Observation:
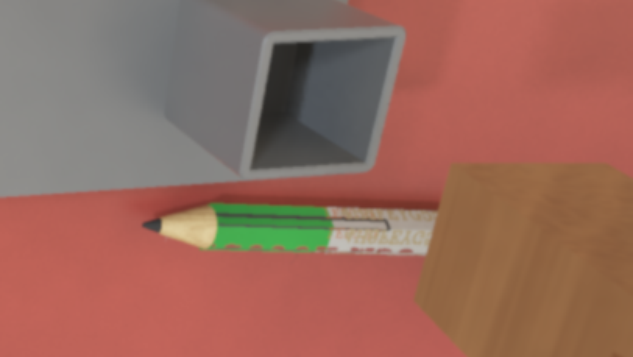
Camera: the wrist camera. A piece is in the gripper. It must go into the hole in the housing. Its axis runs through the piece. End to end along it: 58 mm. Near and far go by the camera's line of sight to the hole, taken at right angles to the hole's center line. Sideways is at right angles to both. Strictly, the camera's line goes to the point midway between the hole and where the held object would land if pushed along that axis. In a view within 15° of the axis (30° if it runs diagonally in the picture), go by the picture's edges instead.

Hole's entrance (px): (322, 106)
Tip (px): (506, 234)
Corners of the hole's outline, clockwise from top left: (274, 44), (396, 38), (366, 163), (251, 170)
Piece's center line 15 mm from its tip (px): (577, 289)
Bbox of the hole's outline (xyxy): [251, 38, 396, 170]
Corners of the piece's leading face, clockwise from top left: (451, 162), (605, 162), (557, 300), (413, 300)
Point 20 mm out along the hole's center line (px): (397, 148)
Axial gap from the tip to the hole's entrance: 46 mm
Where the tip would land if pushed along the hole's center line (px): (308, 115)
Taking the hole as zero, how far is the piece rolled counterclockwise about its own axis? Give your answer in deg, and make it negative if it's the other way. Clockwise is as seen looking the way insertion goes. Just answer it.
0
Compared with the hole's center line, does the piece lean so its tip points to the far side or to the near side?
Far side
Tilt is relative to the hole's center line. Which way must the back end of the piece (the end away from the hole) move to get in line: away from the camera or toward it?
Away from the camera
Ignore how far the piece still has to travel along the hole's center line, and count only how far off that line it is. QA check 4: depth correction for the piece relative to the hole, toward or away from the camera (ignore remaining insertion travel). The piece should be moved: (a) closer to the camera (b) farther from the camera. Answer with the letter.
b
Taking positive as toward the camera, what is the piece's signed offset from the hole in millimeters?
+1 mm
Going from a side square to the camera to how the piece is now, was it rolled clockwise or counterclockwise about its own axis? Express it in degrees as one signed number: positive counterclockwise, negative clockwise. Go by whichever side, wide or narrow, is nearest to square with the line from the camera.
34
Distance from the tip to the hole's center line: 2 mm
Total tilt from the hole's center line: 10°
